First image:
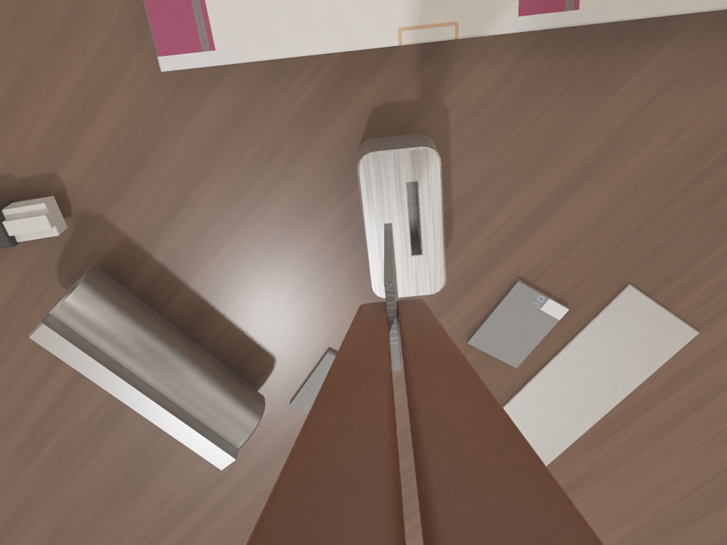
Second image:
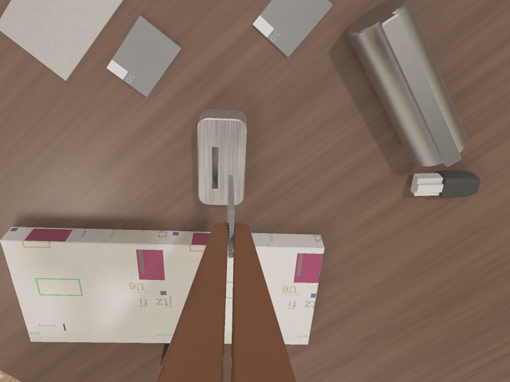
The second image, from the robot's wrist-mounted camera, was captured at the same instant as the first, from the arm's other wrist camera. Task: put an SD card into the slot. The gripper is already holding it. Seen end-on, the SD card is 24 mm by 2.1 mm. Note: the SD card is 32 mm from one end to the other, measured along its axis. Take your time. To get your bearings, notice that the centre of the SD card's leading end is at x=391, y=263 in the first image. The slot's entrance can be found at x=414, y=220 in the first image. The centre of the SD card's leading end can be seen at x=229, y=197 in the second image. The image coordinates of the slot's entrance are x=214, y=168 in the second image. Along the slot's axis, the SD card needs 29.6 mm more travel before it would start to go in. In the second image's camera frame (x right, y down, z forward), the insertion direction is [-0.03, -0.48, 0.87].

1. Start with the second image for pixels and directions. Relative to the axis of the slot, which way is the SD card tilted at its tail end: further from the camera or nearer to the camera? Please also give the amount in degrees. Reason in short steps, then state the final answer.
If it were straight, the SD card would be seen about 29° from end-on
It's seen about 30° from end-on
Its tail end leans 30 - 29 = 1° further from the camera, so its leading end points nearer to the camera
Answer: further, 1°
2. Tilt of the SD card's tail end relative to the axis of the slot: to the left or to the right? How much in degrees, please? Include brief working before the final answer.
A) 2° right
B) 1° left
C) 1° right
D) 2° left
Leading end at x=229, y=197
30 mm back along its center line: x=231, y=232
If it were straight, that would be at x=228, y=232
The difference has a component of 2.9 px to the right
At about 2.39 px/mm, that's 2.9 / 2.39 = 1.2 mm
Its tail end leans asin(1.2 / 30) = 2° that way, so its leading end points to the left
Answer: A
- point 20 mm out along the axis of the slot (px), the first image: x=420, y=247
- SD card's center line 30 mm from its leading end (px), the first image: x=393, y=323
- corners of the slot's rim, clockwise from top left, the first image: x=406, y=183, x=417, y=182, x=422, y=254, x=412, y=255
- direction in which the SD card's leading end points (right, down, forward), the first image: [0.03, -0.47, 0.88]
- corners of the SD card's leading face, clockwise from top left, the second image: x=228, y=174, x=232, y=175, x=231, y=217, x=227, y=217
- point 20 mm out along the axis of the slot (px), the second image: x=212, y=185
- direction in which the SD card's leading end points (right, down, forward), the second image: [-0.07, -0.49, 0.87]
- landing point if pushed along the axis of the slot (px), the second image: x=230, y=170
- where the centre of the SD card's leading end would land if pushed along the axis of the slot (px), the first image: x=387, y=220
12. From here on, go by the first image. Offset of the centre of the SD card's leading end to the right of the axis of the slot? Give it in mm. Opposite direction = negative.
-8.7
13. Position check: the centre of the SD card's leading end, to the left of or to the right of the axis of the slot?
left
